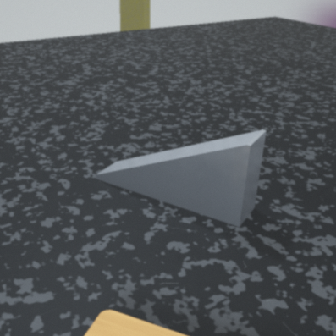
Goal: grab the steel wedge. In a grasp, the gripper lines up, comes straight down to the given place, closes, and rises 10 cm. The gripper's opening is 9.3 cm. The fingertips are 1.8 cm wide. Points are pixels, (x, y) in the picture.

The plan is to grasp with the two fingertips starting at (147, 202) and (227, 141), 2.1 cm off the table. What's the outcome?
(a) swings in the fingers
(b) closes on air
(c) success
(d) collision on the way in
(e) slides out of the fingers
c
